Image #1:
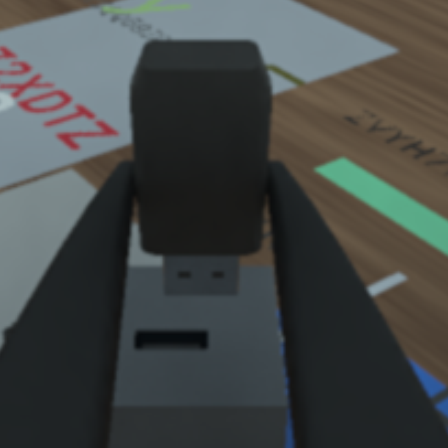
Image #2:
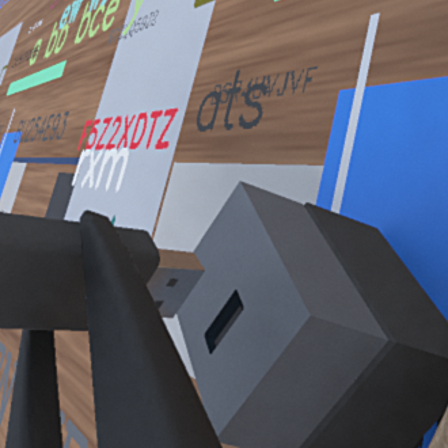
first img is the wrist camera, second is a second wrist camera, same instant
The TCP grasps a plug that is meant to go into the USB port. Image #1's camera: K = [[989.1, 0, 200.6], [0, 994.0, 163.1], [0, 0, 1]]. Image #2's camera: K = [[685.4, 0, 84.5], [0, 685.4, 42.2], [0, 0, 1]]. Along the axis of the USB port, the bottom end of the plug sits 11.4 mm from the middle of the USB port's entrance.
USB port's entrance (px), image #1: [171, 339]
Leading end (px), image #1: [201, 284]
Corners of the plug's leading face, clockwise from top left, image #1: [164, 273], [238, 273], [238, 296], [163, 296]
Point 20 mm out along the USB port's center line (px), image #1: [169, 241]
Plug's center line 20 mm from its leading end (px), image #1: [201, 203]
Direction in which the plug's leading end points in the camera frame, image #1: [0.00, 0.69, 0.73]
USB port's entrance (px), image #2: [223, 321]
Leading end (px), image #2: [184, 285]
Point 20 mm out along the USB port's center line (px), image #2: [129, 293]
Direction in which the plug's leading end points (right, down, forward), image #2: [0.83, 0.23, 0.50]
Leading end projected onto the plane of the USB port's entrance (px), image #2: [236, 301]
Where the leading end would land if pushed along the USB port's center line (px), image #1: [201, 339]
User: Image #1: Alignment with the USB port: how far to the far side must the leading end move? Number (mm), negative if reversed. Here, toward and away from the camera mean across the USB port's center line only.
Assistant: -0.1
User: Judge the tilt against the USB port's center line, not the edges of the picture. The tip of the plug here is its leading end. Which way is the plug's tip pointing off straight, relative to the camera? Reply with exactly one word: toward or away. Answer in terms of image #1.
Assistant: away
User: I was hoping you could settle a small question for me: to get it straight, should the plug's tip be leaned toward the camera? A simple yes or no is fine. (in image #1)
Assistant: Yes
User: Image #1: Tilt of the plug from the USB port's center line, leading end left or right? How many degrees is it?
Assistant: 0°
